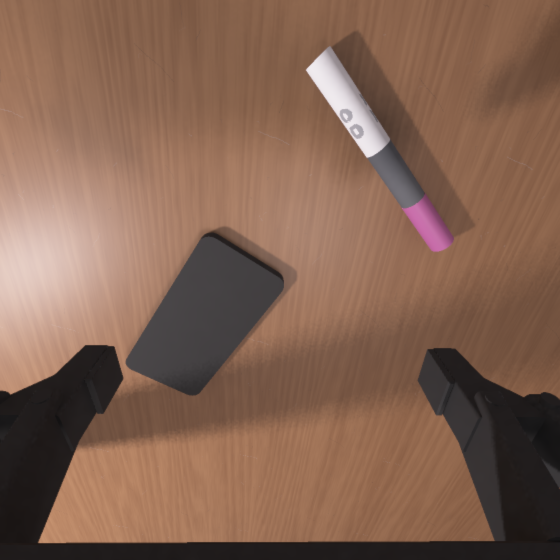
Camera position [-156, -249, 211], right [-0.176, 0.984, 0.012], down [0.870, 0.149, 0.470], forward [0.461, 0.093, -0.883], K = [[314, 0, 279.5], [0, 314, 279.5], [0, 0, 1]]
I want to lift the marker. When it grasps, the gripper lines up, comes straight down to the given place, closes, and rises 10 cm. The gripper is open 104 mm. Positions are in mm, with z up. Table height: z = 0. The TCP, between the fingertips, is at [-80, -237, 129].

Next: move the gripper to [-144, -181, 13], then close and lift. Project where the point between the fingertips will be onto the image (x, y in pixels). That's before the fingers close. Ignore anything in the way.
[386, 157]

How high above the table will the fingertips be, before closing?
13 mm

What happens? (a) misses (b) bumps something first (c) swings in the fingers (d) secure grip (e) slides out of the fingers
e

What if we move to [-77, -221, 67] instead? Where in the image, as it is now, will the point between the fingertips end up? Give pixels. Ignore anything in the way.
[303, 290]

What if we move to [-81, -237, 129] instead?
[272, 362]

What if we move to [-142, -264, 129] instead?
[206, 164]
